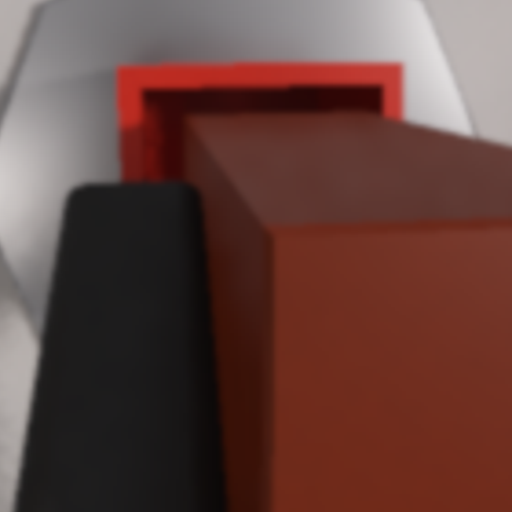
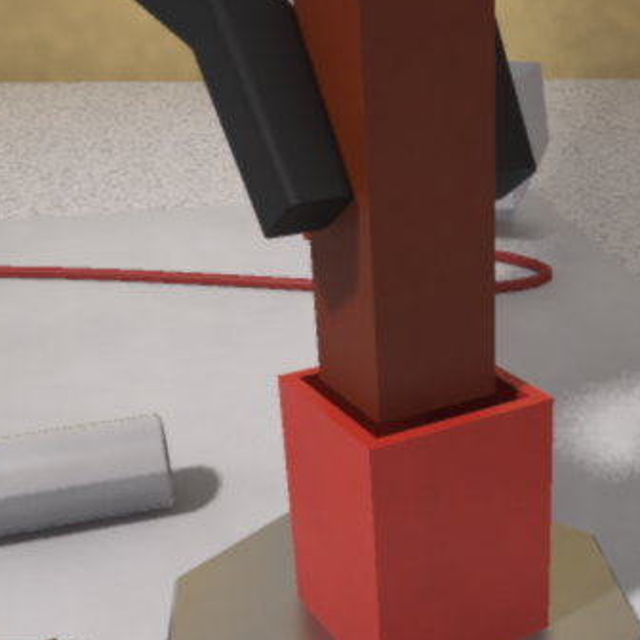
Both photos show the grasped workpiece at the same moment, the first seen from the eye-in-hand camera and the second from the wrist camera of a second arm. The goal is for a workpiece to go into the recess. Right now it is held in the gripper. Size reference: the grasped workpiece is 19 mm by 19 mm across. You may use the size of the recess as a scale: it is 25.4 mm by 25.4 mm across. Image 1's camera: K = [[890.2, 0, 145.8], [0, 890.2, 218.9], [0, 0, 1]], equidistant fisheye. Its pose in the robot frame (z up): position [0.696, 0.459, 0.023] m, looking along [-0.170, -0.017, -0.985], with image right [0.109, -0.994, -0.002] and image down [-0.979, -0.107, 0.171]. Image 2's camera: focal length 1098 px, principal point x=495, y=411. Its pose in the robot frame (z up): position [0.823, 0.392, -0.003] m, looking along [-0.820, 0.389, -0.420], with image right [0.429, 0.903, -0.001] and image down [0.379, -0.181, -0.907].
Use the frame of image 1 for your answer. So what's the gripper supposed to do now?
It's lined up and straight, so push it straight in.
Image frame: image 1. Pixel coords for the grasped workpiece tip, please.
x=277, y=204
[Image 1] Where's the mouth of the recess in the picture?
x=265, y=207
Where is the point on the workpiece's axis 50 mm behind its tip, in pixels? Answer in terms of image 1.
x=416, y=358
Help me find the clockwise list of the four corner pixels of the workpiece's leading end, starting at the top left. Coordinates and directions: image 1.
x=183, y=115, x=365, y=111, x=364, y=289, x=188, y=296
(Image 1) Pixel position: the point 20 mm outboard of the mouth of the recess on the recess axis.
x=297, y=245
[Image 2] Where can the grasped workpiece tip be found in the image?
x=406, y=388
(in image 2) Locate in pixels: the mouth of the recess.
x=412, y=386
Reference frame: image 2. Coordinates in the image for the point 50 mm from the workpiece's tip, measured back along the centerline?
x=393, y=32
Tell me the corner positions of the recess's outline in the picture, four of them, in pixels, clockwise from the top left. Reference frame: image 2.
x=298, y=377, x=441, y=343, x=531, y=396, x=376, y=439
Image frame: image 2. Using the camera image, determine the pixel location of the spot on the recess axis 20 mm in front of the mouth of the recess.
x=407, y=256
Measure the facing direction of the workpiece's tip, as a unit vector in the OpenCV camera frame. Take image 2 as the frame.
[0.00, 0.91, 0.42]
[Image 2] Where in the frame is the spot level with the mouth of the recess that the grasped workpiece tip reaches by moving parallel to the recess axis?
x=406, y=389
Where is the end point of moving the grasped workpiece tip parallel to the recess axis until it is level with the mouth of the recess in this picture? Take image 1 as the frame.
x=276, y=204
